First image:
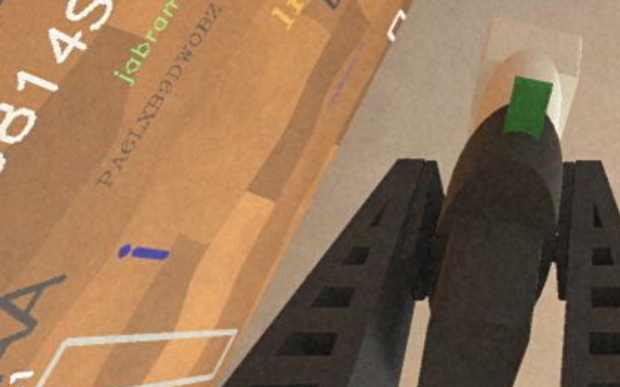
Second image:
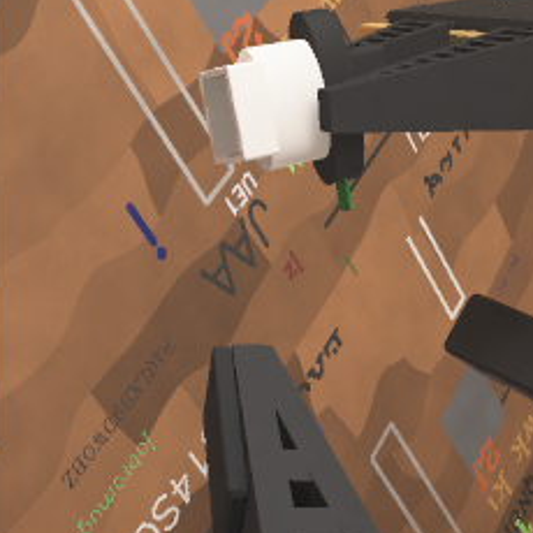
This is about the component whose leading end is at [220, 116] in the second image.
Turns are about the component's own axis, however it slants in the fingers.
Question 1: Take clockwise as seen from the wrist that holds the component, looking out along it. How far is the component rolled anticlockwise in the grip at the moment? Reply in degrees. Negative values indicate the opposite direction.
-13
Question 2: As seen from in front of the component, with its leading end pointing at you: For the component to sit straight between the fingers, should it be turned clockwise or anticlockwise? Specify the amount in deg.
Clockwise, 13 degrees
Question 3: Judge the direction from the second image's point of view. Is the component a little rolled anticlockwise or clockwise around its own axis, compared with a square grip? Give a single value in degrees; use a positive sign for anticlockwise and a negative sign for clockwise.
13
